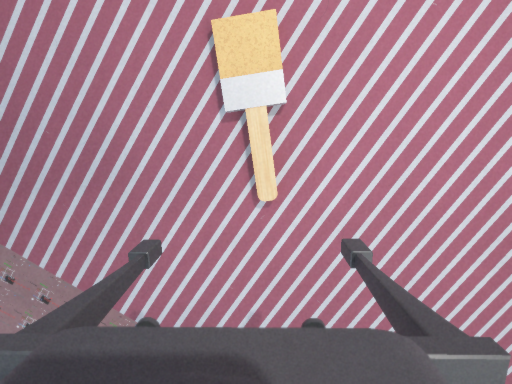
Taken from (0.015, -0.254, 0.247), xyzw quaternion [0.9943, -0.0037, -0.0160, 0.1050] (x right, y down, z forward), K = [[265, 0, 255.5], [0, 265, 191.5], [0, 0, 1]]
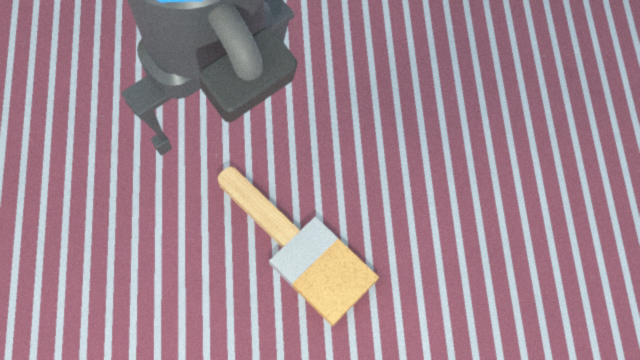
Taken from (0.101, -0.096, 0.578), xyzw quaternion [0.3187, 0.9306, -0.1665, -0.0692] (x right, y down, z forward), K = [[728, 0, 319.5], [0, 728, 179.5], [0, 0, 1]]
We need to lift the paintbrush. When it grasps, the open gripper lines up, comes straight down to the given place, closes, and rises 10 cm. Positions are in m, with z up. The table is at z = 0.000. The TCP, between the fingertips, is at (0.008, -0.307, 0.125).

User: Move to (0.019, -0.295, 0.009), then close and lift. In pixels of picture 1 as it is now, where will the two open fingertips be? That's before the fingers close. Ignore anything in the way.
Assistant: (220, 182) and (317, 181)

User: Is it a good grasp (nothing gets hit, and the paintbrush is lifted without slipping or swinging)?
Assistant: Yes.
